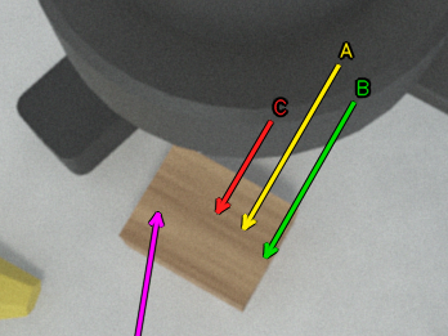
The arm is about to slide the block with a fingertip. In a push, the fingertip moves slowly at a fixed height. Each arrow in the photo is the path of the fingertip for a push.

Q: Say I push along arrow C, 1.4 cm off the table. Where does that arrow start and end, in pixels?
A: From [270, 122] to [218, 211]

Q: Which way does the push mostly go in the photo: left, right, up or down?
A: down

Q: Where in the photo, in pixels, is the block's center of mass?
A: [210, 228]

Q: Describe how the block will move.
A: It slides along with almost no turn.
